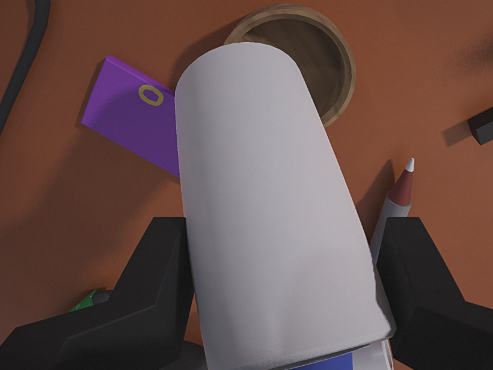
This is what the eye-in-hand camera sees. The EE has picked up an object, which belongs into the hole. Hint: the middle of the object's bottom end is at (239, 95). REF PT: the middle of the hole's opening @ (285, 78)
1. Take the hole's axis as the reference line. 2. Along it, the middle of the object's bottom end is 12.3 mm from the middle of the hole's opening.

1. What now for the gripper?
Swing the object's back end 17° left and 19° towards the camera, pivoting on its tip. Shift the object 14 mm right and 4 mm towards the camera. Then push it straight in.
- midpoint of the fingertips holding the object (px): (286, 249)
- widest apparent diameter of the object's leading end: 129 px
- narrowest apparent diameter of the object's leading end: 93 px
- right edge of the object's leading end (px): (300, 93)
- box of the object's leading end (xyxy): [175, 42, 301, 138]
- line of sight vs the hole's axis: 19°
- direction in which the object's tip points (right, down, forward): [-0.24, -0.86, 0.46]
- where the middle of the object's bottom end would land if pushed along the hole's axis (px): (243, 82)
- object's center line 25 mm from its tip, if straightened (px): (228, 133)
